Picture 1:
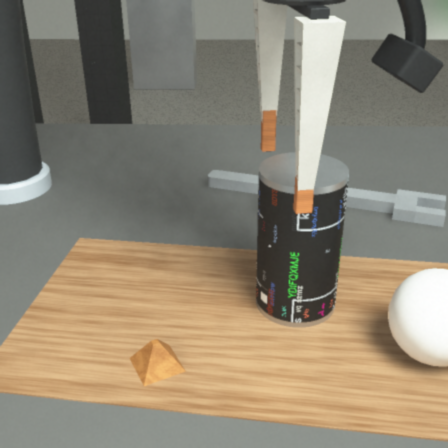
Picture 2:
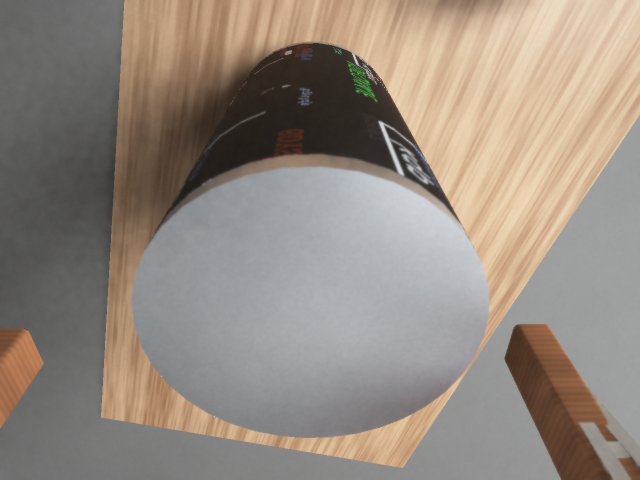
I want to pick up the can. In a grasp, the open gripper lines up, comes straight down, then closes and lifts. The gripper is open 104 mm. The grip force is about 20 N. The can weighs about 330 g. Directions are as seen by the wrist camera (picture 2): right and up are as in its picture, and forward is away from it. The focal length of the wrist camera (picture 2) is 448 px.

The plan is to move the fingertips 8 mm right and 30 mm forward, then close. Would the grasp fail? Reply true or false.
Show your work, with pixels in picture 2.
Open fingertips: [130, 322] and [492, 319]
Their height above the table: 88 mm
Way in: clear.
The fingers overlap it by 34 mm from their tips.
They meet a corner or a slope.
That's too steep for friction to hold.
Answer: true

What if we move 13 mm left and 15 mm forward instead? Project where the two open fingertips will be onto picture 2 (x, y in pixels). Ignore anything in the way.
[25, 332] and [433, 328]

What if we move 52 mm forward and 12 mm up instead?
[135, 273] and [443, 271]

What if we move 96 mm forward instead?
[176, 293] and [415, 291]

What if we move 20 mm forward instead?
[84, 328] and [476, 325]
